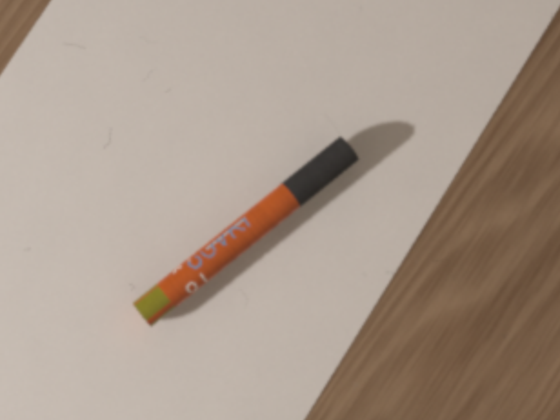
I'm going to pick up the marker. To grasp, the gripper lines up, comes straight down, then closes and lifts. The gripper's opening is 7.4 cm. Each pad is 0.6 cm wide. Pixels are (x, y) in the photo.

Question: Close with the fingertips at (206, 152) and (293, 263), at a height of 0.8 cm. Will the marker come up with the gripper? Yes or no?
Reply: Yes
